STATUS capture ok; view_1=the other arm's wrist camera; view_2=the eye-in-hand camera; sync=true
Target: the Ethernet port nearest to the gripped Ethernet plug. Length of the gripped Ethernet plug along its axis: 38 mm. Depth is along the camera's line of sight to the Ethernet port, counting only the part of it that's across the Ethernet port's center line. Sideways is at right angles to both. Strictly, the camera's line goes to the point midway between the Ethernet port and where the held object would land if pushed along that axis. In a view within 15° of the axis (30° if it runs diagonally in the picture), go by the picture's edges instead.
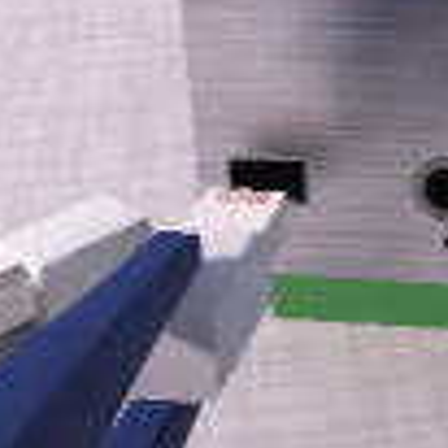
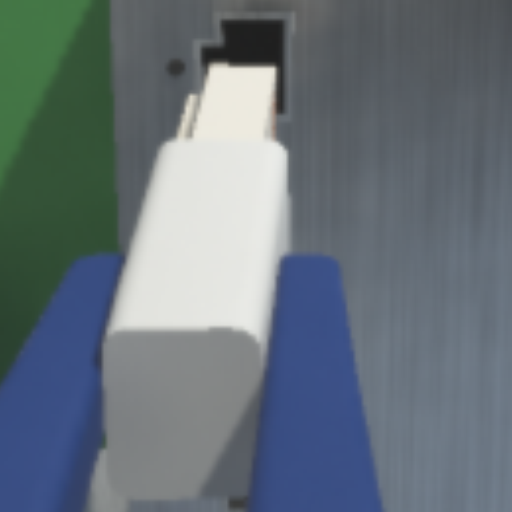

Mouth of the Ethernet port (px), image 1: (267, 180)
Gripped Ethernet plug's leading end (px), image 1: (249, 210)
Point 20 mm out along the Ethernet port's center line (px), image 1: (223, 249)
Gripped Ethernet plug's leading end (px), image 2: (244, 114)
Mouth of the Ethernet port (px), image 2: (253, 67)
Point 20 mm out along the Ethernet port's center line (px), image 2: (230, 183)
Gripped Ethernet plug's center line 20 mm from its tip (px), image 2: (216, 248)
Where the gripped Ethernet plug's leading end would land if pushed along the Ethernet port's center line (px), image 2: (253, 67)
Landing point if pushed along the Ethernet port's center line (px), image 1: (267, 180)

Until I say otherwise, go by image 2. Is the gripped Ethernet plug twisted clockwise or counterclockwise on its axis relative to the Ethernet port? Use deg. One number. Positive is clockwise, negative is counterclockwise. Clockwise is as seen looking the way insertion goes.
0.0
